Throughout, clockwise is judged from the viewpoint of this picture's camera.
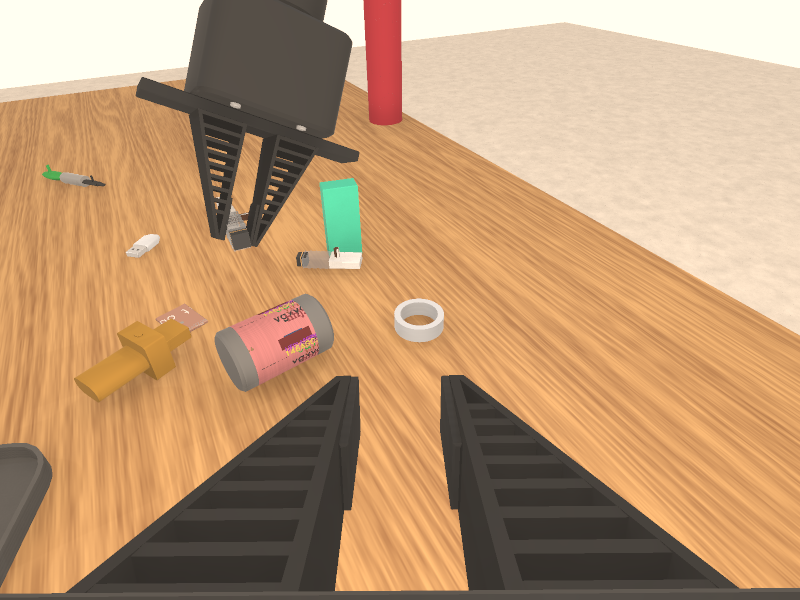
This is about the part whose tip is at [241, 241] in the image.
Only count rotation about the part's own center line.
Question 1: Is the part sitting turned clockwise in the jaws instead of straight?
No
